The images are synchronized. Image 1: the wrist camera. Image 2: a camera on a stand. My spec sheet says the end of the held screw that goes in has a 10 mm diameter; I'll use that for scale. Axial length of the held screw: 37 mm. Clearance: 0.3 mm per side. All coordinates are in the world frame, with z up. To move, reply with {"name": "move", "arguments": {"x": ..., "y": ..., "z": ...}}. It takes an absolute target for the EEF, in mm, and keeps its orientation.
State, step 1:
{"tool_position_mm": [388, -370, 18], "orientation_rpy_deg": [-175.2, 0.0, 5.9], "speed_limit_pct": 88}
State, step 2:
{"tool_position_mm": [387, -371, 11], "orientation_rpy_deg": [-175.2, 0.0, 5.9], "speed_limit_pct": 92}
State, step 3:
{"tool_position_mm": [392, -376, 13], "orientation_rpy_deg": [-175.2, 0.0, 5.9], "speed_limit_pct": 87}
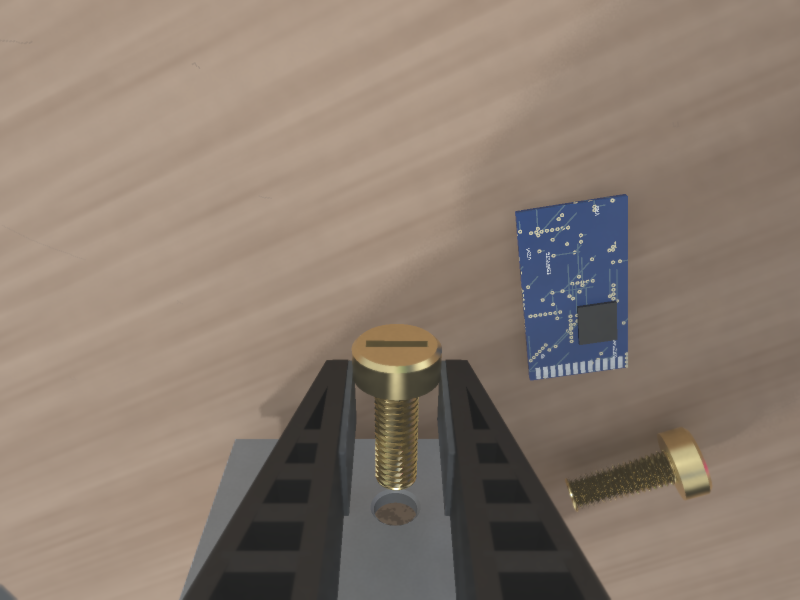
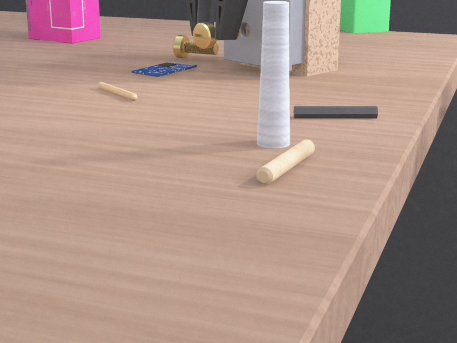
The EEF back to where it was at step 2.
{"name": "move", "arguments": {"x": 387, "y": -371, "z": 11}}
